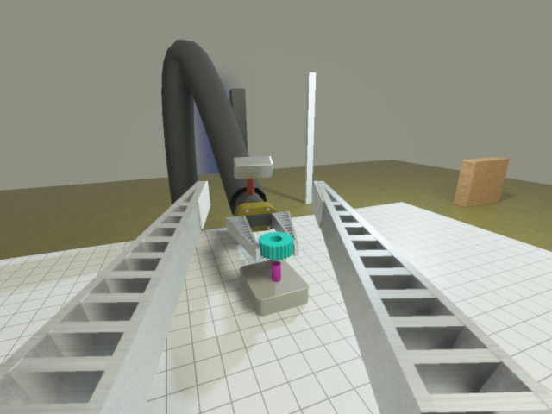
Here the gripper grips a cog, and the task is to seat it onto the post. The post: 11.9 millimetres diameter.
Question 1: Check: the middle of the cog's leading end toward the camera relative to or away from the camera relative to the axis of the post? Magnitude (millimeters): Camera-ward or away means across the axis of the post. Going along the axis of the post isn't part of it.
Unclear from this view: somewhere between 7 mm toward and 4 mm away. A closer look or another angle would help.
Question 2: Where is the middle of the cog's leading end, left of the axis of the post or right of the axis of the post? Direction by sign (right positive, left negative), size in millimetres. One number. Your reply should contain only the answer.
0
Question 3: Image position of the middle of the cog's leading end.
[276, 251]
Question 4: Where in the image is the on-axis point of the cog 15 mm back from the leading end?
[276, 240]
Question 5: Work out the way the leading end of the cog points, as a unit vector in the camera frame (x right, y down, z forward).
[0.01, 0.94, 0.33]
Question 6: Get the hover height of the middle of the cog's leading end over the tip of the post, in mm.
15 mm
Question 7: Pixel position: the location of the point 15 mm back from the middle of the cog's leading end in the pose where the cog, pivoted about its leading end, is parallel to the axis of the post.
[275, 240]
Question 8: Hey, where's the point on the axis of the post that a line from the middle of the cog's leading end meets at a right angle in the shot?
[276, 252]
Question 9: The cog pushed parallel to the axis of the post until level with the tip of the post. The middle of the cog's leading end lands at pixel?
[276, 263]
